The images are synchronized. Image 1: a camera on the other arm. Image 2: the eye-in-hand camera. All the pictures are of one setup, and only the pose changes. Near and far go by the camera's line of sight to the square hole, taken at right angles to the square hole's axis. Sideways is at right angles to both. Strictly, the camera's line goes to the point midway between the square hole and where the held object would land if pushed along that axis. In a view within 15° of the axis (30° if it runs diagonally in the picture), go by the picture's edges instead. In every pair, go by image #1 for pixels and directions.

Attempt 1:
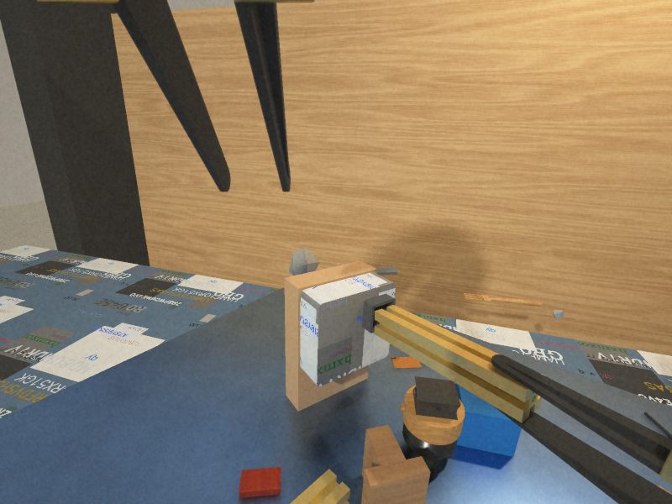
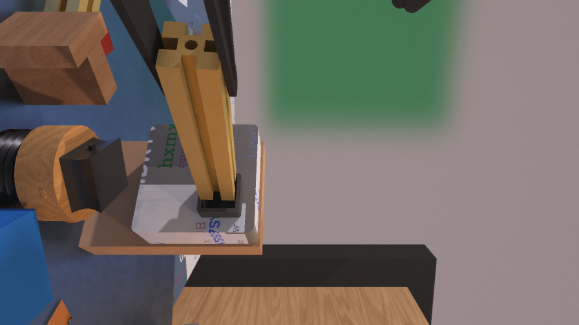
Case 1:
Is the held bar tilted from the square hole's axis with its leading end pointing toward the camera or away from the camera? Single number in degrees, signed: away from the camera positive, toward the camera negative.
+3.4
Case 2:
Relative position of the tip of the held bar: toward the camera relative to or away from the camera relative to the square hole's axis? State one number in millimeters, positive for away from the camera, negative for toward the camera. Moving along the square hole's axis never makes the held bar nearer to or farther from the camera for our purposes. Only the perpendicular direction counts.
-2
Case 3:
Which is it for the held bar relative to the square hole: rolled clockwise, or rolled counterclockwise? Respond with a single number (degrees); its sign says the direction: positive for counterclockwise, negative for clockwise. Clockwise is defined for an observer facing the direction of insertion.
0.0
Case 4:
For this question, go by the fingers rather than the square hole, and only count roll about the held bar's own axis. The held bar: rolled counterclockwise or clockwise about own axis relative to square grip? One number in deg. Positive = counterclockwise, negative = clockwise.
0.0
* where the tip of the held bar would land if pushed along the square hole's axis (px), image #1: (380, 316)

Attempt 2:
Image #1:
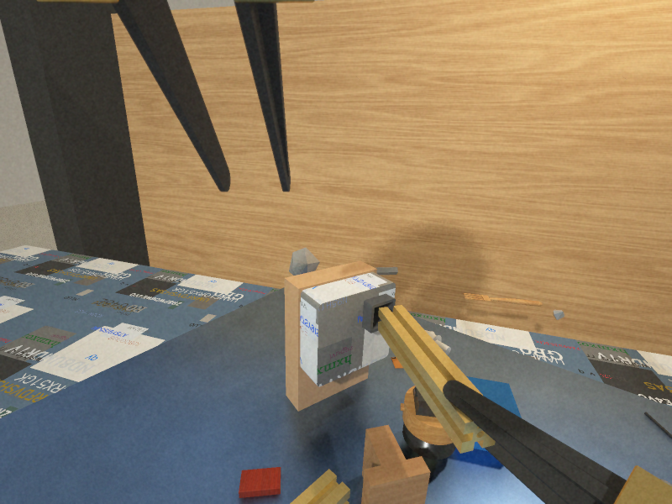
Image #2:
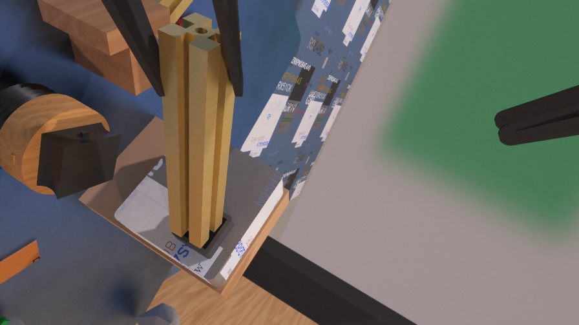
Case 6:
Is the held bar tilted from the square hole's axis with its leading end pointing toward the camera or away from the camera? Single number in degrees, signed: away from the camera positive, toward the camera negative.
+16.7
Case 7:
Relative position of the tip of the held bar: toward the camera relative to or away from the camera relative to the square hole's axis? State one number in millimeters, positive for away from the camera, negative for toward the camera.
+3
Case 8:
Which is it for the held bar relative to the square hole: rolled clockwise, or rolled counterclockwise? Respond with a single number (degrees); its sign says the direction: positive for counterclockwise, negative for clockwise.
+2.4
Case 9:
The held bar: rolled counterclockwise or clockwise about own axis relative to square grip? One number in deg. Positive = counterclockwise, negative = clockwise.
-27.0
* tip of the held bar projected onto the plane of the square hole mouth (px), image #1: (385, 314)

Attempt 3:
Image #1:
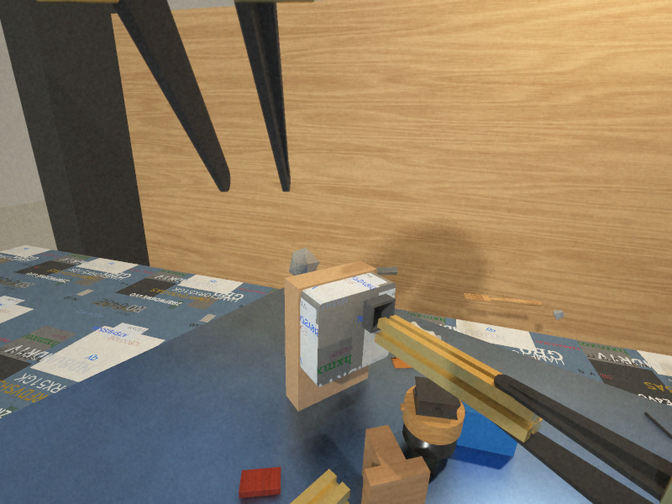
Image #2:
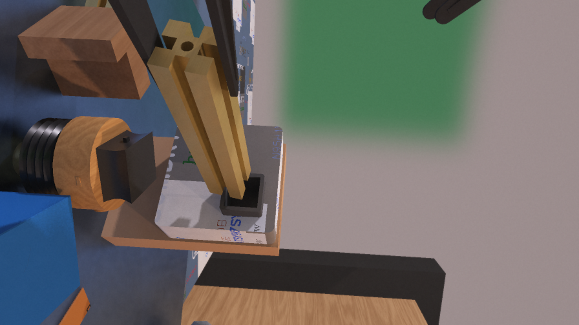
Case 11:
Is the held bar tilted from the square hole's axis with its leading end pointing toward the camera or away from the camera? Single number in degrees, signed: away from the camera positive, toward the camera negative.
-0.9
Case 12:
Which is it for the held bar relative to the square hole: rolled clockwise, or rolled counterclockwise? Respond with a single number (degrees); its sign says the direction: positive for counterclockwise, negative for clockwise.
-9.4
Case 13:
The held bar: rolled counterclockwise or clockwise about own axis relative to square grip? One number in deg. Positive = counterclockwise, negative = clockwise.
-13.1
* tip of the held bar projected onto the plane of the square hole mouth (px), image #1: (379, 324)

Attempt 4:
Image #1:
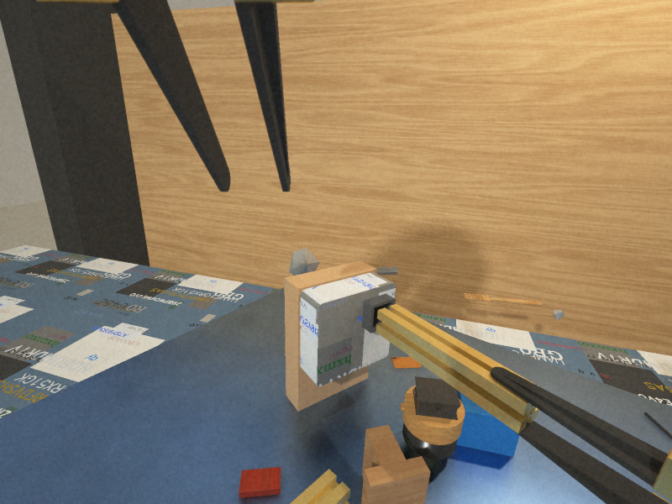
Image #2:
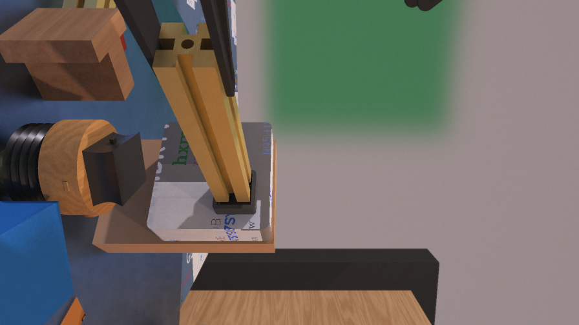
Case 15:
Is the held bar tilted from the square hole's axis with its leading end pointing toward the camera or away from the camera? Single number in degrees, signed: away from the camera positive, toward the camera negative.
0.0
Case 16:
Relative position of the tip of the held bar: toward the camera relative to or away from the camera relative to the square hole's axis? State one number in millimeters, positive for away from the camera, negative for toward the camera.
0
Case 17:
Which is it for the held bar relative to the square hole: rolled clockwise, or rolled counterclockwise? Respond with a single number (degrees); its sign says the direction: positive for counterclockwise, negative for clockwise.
0.0
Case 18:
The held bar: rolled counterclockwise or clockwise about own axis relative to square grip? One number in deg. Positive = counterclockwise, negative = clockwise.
0.0
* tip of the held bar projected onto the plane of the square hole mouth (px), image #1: (383, 315)

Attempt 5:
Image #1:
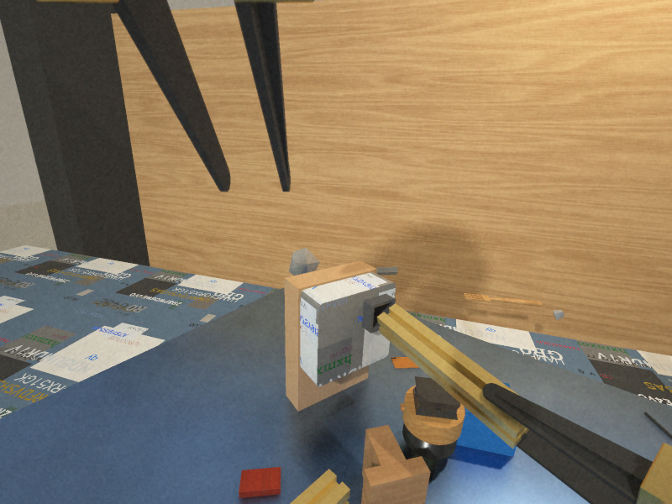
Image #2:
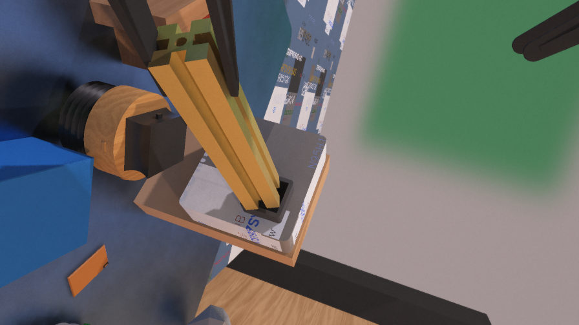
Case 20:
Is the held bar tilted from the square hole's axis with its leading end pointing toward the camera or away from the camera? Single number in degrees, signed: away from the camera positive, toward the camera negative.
-4.7
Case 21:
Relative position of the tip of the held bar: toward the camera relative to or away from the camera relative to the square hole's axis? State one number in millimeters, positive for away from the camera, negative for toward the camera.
+3
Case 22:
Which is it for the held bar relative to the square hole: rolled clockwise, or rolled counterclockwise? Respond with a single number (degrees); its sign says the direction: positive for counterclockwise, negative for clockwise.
+21.8
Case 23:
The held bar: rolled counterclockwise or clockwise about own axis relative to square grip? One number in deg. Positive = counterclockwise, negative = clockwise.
+1.1
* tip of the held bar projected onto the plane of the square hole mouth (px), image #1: (384, 316)

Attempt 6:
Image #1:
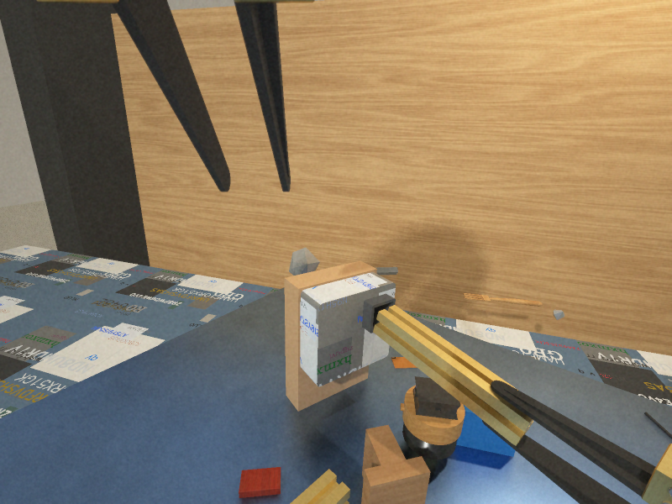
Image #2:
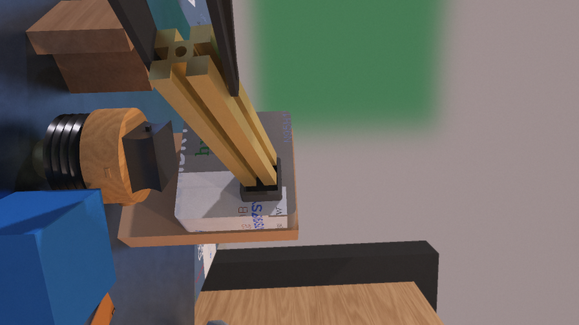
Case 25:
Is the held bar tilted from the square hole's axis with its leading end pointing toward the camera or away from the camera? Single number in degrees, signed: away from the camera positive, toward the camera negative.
-10.5
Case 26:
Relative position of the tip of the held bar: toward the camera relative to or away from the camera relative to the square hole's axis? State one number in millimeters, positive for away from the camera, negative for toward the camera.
-2
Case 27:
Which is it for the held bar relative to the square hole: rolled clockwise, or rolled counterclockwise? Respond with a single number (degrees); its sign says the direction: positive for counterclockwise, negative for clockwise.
-2.6
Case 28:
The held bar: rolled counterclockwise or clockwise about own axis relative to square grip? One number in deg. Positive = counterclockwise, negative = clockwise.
+0.5
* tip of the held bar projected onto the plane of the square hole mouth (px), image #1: (380, 316)
